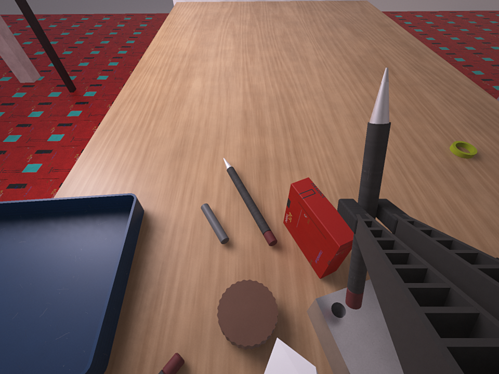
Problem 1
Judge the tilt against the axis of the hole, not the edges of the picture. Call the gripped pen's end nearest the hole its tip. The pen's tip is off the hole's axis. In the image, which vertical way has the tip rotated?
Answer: Down

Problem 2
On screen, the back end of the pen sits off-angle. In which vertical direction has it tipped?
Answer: Up

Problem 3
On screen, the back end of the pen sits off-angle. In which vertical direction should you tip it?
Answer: Down

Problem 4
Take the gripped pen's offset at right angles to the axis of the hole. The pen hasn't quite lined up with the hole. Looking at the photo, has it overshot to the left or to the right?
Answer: It has overshot to the right.

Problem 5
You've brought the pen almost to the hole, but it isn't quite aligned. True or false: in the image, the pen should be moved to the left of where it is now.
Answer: True

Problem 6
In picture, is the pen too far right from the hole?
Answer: Yes

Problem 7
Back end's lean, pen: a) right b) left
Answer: b

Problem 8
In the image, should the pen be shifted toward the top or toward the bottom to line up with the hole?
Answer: Toward the top
